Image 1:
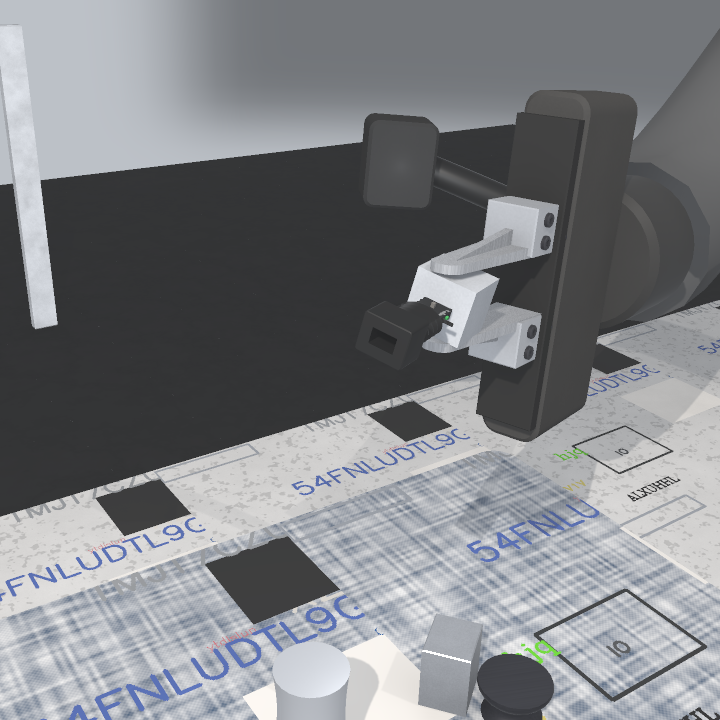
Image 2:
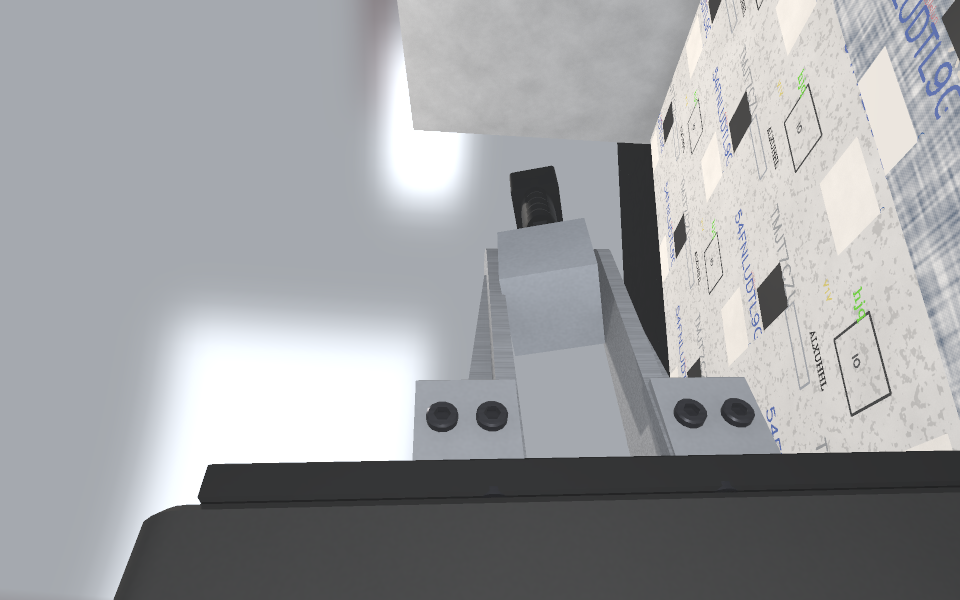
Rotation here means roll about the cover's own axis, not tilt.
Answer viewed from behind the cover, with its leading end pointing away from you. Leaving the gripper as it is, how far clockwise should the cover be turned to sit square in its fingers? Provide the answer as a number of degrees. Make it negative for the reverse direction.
13
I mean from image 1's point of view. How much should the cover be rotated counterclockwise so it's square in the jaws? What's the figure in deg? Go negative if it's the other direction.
13
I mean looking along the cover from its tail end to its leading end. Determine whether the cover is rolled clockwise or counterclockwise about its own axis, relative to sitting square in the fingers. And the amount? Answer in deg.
13 degrees counterclockwise
